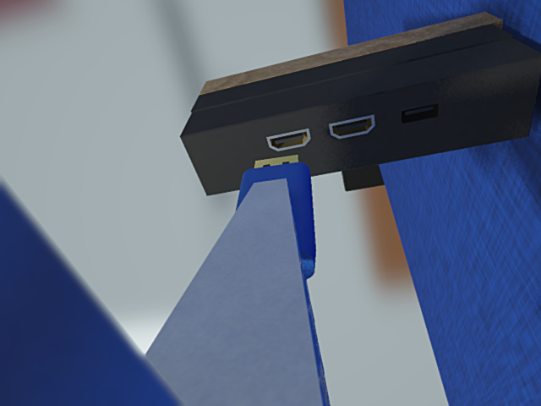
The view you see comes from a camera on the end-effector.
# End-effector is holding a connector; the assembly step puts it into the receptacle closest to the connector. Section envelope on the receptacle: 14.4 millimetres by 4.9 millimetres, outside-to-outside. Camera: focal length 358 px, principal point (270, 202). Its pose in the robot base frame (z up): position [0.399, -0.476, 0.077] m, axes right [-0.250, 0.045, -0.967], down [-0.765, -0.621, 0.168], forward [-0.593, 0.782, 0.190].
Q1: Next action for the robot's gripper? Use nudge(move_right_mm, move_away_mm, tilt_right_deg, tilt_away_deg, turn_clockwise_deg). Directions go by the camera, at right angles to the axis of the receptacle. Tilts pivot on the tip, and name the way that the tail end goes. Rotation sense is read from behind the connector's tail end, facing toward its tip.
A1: nudge(3.8, 4.5, 0, 1, -3)

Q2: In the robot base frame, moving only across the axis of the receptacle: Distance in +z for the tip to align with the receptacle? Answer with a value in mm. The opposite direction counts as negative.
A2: -2.5

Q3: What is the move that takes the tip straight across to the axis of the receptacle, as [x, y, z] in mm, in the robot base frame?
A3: [-5.3, 0.0, -2.5]

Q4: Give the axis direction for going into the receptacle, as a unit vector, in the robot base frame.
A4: [0.00, 1.00, 0.00]

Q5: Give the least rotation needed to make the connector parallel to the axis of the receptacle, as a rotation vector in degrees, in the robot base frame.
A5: [0, 0, -1]
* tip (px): (277, 163)
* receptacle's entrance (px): (289, 140)
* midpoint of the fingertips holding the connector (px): (276, 208)
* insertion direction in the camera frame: [0.05, -0.62, 0.78]
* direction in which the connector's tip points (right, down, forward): [0.05, -0.61, 0.79]
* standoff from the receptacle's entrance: 23.7 mm
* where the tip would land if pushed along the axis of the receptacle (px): (279, 129)
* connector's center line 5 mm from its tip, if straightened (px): (277, 171)
